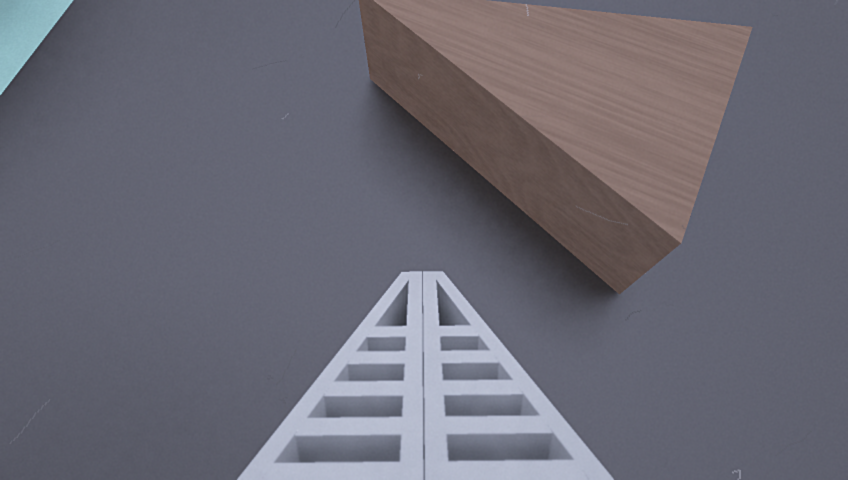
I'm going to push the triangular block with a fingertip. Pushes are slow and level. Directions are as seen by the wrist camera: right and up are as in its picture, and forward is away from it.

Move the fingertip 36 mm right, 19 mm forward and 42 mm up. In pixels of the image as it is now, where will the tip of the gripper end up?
[559, 125]

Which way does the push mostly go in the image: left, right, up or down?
up

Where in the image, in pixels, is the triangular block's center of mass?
[567, 118]

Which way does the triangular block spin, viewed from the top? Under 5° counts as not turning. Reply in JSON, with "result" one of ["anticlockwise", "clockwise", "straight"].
{"result": "straight"}

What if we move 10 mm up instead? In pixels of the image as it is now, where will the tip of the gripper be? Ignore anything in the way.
[423, 246]

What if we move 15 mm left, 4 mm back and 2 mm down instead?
[352, 305]

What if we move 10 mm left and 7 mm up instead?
[378, 262]

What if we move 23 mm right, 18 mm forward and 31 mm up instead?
[511, 167]

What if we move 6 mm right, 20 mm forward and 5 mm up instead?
[446, 265]

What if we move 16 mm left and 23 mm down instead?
[349, 397]
